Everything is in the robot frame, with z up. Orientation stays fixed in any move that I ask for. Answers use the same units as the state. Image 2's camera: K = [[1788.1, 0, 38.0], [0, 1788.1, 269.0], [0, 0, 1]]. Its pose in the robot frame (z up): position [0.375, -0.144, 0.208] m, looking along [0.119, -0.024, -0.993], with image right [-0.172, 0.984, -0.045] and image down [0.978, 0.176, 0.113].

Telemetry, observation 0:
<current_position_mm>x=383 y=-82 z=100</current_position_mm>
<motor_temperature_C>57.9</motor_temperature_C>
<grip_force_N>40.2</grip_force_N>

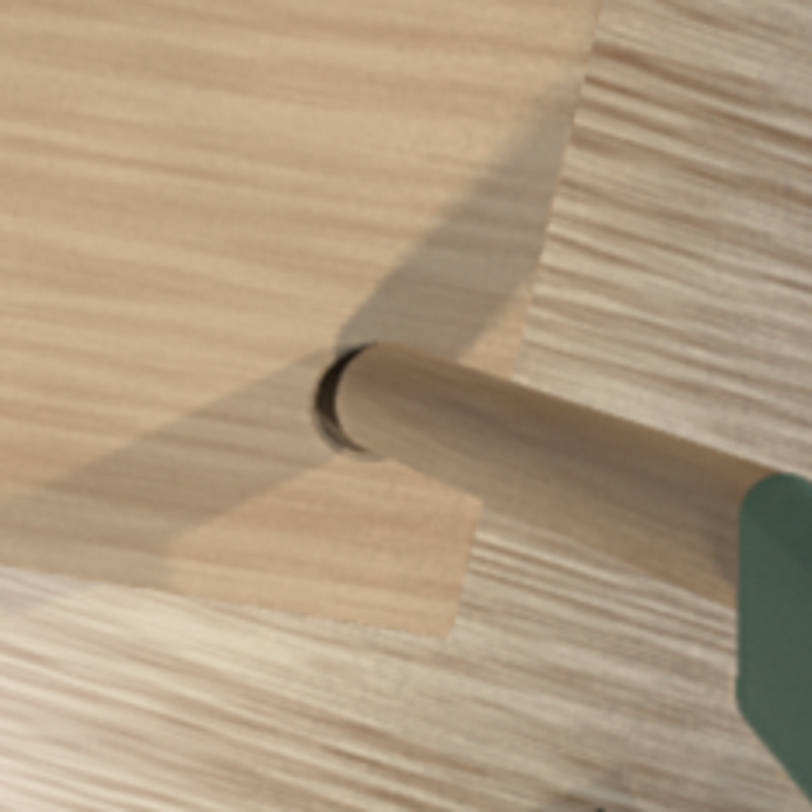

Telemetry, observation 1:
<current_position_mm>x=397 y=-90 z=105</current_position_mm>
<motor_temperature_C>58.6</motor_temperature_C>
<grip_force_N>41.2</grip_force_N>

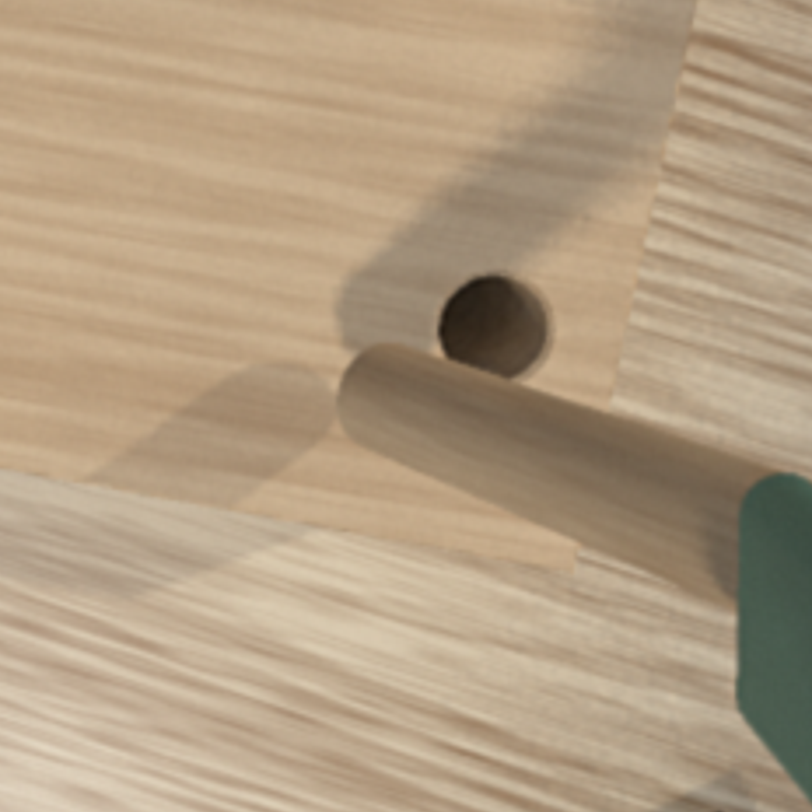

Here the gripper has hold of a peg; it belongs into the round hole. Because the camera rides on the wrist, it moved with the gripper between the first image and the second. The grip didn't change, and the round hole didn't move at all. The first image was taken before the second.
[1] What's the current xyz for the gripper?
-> x=397 y=-90 z=105

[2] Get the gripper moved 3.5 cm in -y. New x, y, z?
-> x=397 y=-125 z=105

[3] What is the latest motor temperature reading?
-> 58.6 C
